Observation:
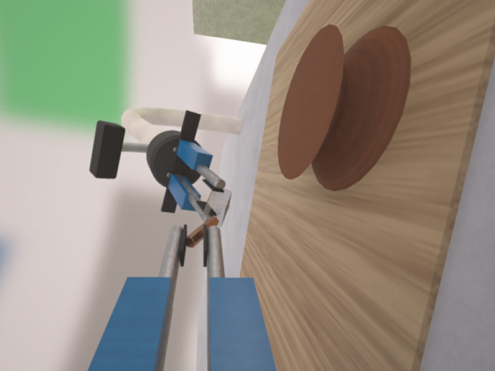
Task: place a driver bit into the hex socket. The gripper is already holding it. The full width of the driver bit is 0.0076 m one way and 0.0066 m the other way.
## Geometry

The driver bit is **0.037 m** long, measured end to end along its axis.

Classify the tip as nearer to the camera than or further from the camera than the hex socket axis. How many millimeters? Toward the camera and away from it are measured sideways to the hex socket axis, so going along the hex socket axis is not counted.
nearer, 0.4 mm

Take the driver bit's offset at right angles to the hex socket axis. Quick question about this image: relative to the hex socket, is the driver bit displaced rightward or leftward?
It's displaced rightward.

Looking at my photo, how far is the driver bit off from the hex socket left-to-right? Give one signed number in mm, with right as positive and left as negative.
+1.5 mm

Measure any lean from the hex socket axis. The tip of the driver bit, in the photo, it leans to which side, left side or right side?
right

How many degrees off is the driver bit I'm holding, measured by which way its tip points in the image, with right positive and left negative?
17°

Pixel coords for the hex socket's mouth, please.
(214, 213)

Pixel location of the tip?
(214, 220)

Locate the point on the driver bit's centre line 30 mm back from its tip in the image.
(194, 237)

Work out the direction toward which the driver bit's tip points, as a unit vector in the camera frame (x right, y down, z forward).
[0.44, -0.23, 0.87]

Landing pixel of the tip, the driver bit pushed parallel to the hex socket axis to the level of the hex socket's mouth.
(216, 213)
